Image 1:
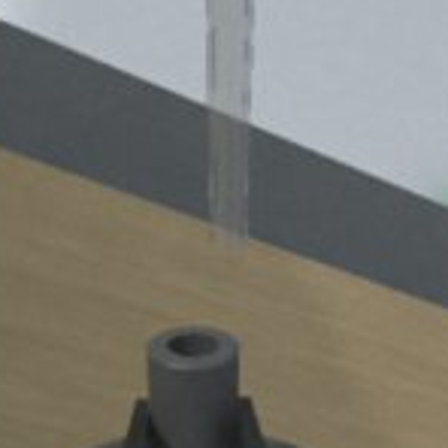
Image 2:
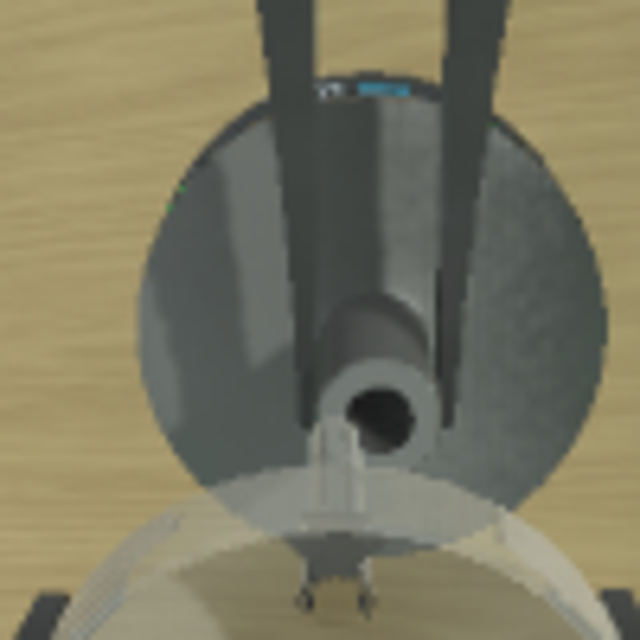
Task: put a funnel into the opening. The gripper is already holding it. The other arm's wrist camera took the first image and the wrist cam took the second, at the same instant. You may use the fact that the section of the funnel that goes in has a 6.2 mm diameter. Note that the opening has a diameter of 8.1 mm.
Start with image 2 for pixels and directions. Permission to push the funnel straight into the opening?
No. Shift the funnel 5 mm right and 4 mm farther from the camera. Then guide it straight in.
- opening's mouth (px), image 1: (193, 344)
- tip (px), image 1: (228, 244)
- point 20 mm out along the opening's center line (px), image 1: (191, 218)
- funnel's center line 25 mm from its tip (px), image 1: (229, 52)
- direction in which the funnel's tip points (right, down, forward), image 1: [-0.01, 0.86, 0.51]
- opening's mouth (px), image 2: (379, 420)
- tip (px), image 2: (335, 438)
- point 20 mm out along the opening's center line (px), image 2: (384, 480)
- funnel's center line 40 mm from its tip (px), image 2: (336, 591)
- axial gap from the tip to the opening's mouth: 17 mm
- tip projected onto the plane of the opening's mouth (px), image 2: (334, 389)
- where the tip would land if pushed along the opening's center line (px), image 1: (227, 355)
